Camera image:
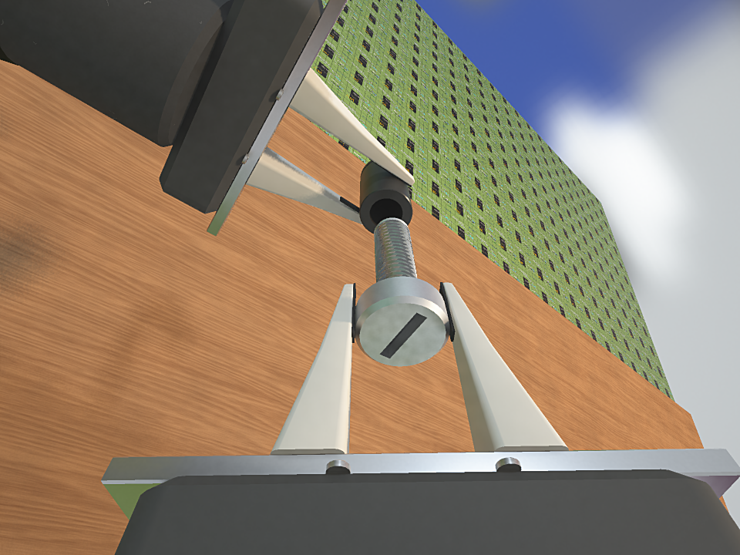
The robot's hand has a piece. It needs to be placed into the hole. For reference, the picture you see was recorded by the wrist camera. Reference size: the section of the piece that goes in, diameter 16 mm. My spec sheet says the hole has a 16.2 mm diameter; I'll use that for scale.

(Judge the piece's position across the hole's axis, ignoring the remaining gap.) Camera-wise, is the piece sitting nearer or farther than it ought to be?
nearer

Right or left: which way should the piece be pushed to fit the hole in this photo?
It should be pushed to the left.

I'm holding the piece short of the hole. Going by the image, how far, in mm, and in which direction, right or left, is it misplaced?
2 mm, right

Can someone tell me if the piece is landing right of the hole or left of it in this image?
It's landing right of it.
